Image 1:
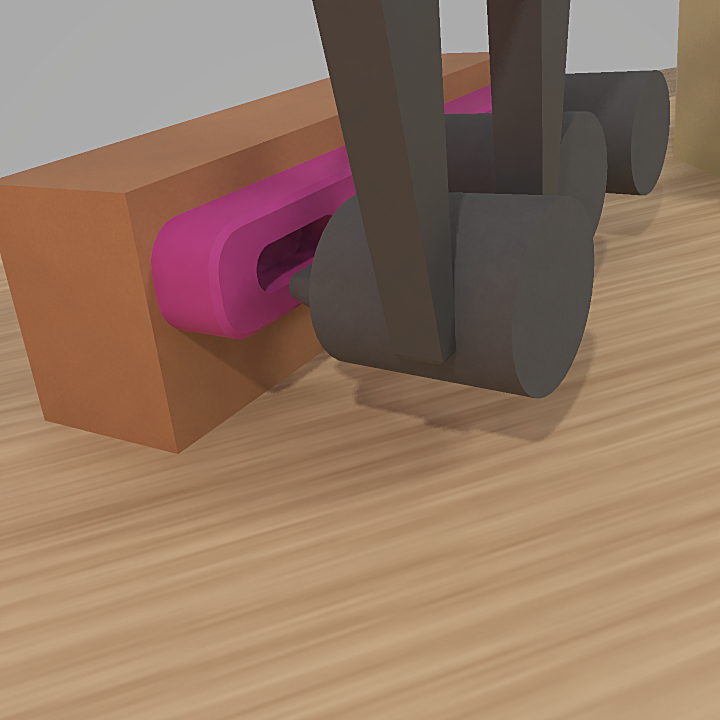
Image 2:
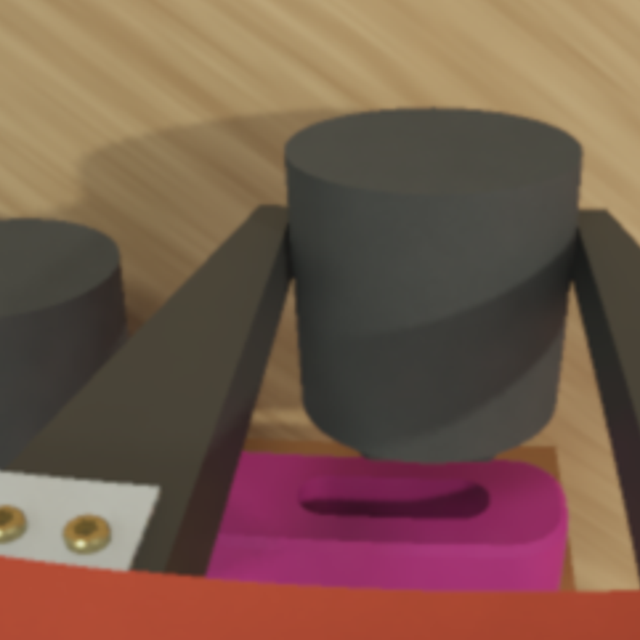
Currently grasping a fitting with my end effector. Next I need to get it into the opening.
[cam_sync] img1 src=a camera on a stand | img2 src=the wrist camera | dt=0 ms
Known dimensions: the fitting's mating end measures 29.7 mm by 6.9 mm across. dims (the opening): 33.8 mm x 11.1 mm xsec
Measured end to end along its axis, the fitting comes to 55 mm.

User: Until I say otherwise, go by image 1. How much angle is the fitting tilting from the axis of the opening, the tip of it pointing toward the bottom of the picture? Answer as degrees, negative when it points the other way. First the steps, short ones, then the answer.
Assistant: Tip at [319, 271]
50 mm back along its center line: [531, 294]
If it were straight, that would be at [531, 294]
The difference has a component of 0.0 px toward the top of the picture
At about 5.13 px/mm, that's 0.0 / 5.13 = 0.0 mm
Its back end leans asin(0.0 / 50) = 0° that way
So: 0
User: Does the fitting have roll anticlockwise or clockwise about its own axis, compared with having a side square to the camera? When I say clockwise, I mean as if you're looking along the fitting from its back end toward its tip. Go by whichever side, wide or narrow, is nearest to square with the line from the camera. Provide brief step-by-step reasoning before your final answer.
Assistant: Across its tip, its midline runs from [318, 259] to [320, 283]
Square to the camera, that would run from [320, 259] to [318, 283]
So it's rolled about 22° anticlockwise
So: anticlockwise
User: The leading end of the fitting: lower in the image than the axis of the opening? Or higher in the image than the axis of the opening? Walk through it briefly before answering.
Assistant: Tip at [319, 271], opening at [301, 252]
Gap along the axis ≈ 8.7 mm
Pushed straight in, it lands at [287, 268]
Its miss has a component of 17.2 px toward the bottom of the picture
Scale that way ≈ 4.38 px/mm
Offset = 17.2 / 4.38 = 3.9 mm
So: lower
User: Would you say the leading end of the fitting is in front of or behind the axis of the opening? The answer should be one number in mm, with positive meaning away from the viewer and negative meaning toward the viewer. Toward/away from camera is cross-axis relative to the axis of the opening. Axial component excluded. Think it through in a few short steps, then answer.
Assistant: Image 1: tip at [319, 271], opening at [301, 252]
Image 2: tip at [427, 452], opening at [393, 497]
Let g be the gap along the axis, d the offset away from image 1's camera, and s the offset downward in image 1
s ≈ 3.9 mm
In image 1 it looks 4.5 mm out along the axis: 0.82 g + 0.57 d - 0.01 s = 4.5
In image 2 it looks 5.8 mm across the axis (right is positive): -0.91 d + 0.41 s = 5.8
Solving: g = 8.7 mm, d = -4.6 mm
So: -4.6
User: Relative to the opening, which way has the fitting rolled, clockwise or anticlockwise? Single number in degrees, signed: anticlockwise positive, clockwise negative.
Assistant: 0
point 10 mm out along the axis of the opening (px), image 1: [337, 255]
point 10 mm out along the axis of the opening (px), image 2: [393, 452]
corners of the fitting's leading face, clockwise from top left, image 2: [361, 441], [494, 443], [496, 462], [359, 460]
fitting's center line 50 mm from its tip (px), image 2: [433, 179]
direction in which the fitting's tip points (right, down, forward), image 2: [0.03, 0.94, 0.35]
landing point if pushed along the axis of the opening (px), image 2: [426, 491]
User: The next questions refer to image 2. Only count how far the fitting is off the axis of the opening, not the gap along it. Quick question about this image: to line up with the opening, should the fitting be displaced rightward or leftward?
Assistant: It should be displaced leftward.
